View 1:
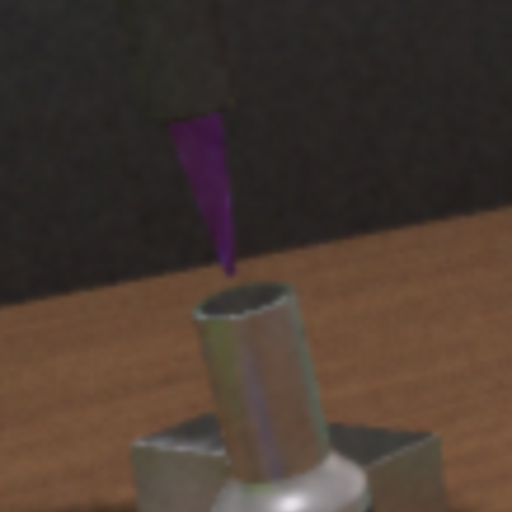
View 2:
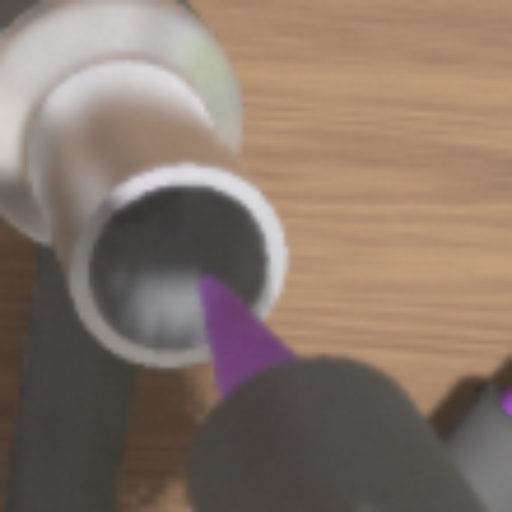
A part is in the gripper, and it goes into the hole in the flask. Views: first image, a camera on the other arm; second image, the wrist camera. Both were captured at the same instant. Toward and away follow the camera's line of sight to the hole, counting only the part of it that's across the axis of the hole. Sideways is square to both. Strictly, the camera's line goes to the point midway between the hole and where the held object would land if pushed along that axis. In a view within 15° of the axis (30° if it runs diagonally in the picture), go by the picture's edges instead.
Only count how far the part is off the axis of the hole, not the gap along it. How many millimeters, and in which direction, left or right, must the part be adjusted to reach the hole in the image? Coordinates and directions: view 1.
1.0 mm, right
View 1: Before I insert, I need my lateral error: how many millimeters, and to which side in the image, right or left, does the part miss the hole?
1.0 mm, left
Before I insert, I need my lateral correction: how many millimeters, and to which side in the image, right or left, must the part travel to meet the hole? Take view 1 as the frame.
1.0 mm, right
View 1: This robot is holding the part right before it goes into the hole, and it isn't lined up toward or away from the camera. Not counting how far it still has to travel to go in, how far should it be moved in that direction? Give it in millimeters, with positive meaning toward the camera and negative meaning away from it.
-1.1 mm
